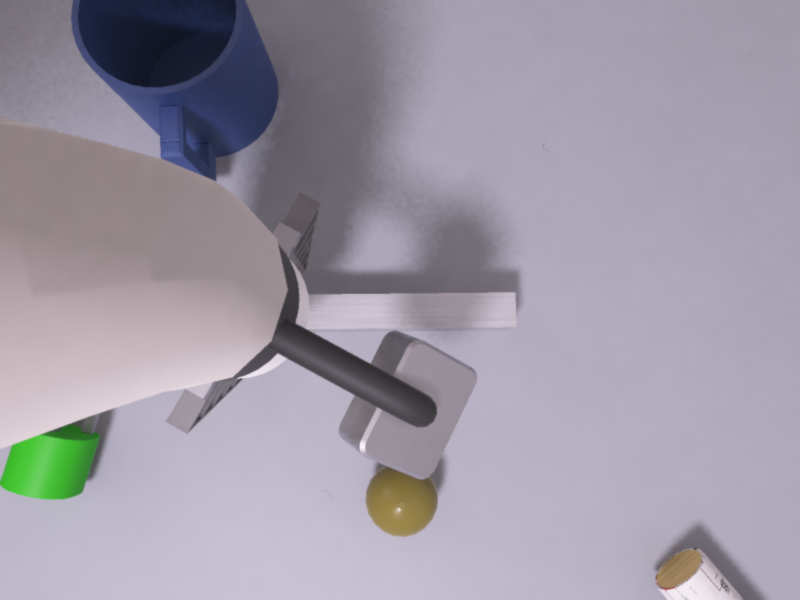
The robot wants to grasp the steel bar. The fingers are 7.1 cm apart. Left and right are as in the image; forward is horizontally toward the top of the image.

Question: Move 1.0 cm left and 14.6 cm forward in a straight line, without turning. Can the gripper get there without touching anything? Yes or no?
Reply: No
